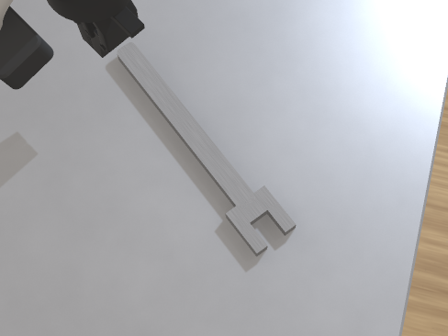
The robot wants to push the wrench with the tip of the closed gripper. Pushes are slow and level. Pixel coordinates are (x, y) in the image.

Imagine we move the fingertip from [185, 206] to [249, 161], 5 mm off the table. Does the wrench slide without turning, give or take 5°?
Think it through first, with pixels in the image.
In the image, it goes mostly right.
The center of mass is at [204, 149].
The push's line passes below the center of mass.
Pushing right, below the center of mass, turns it counterclockwise.
Answer: No.
